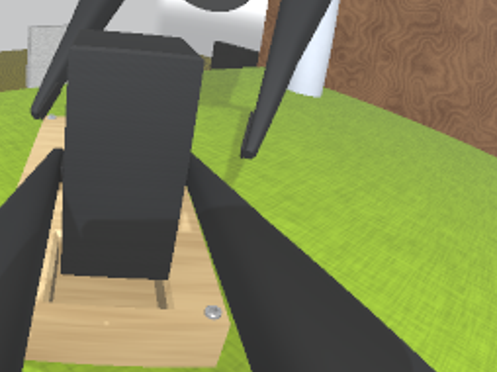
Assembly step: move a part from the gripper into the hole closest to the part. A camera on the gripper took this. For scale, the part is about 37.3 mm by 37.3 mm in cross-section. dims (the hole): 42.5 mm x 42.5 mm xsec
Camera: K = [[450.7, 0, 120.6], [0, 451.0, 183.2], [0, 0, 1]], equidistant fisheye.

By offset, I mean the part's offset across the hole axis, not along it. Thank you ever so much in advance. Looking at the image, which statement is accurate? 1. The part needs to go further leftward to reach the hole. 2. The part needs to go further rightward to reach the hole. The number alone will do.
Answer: 1
